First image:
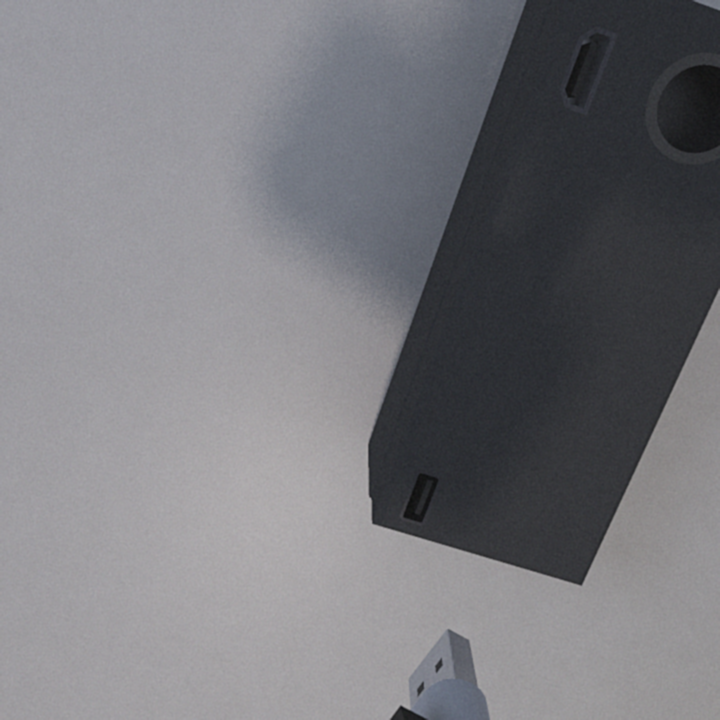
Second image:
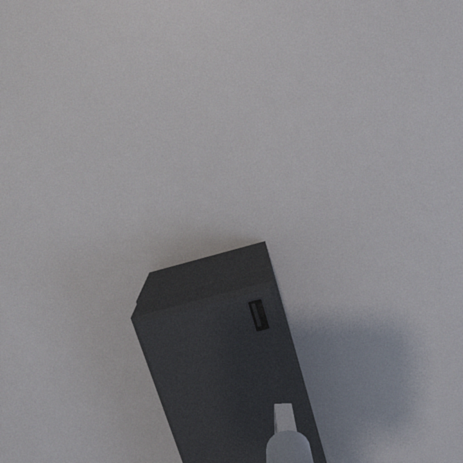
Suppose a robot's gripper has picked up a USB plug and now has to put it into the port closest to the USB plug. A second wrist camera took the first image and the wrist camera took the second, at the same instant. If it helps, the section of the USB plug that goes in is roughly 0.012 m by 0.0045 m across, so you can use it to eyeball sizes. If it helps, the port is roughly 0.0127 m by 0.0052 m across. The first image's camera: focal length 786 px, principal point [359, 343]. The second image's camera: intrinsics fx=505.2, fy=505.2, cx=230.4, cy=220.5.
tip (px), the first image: [438, 659]
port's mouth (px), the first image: [420, 498]
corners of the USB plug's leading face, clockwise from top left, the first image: [447, 627], [470, 639], [430, 690], [407, 678]
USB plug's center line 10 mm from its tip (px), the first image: [444, 703]
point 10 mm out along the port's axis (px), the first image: [423, 518]
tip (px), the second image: [283, 423]
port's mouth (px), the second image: [258, 315]
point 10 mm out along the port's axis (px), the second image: [260, 327]
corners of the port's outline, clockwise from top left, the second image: [247, 302], [261, 298], [269, 328], [256, 331]
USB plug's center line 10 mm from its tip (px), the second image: [287, 449]
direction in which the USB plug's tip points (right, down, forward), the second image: [0.00, -0.22, 0.97]
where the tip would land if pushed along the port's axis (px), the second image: [266, 318]
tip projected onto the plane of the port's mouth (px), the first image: [414, 487]
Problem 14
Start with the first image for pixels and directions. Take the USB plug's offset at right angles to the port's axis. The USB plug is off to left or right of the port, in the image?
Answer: Left
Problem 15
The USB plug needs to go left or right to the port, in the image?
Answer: Right
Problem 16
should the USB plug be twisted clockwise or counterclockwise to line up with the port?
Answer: counterclockwise
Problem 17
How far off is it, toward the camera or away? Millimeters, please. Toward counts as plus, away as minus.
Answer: +2.9 mm
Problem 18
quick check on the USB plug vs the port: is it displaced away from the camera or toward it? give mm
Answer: toward the camera, 2.9 mm
